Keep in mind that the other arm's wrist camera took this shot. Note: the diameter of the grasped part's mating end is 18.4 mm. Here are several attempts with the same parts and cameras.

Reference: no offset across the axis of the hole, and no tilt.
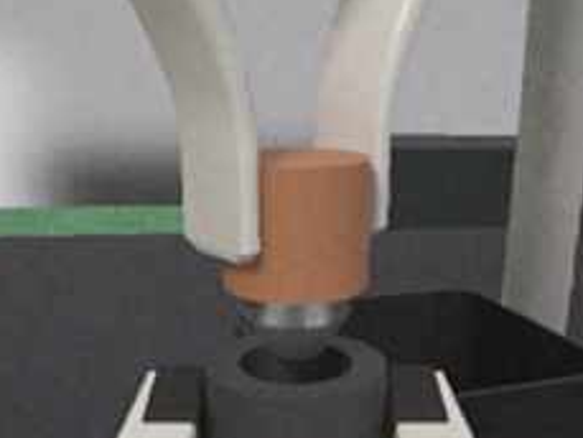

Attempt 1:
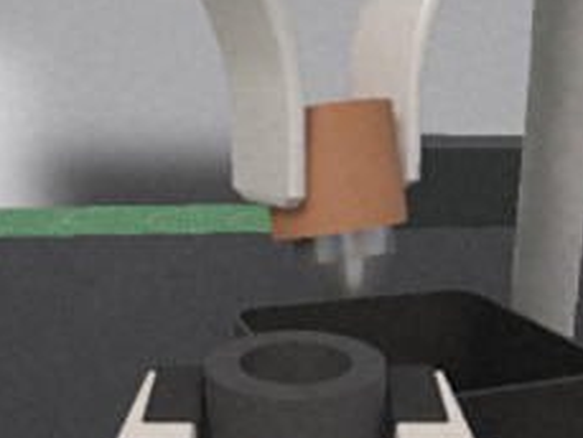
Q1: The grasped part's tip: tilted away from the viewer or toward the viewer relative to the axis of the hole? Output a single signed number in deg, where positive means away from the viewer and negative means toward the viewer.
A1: -9.9
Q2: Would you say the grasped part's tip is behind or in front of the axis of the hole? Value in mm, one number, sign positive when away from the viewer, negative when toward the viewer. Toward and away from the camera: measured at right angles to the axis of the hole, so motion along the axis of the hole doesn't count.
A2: 9.3
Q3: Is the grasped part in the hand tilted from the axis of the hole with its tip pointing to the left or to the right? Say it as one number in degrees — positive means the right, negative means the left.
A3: 8.2
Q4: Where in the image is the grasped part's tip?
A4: (348, 294)
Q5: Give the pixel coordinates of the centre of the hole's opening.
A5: (295, 361)
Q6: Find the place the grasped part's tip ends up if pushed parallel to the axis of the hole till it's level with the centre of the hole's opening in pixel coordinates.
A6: (347, 343)
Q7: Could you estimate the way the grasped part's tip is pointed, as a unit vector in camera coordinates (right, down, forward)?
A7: [0.14, 0.98, 0.12]
